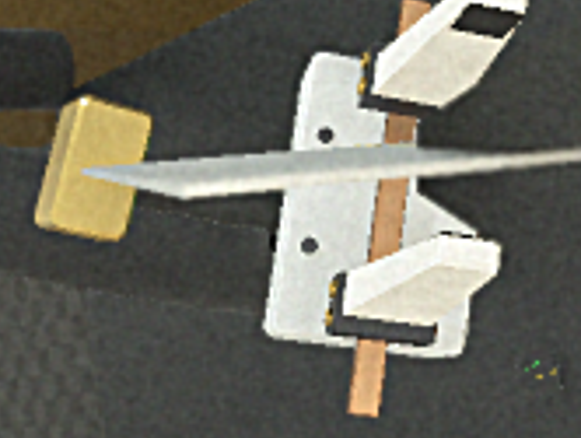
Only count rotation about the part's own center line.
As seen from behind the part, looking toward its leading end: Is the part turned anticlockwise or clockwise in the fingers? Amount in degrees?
5 degrees anticlockwise

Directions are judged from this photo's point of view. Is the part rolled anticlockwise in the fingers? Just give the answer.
Yes

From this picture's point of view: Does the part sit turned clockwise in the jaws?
No

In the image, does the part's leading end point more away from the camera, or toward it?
Away
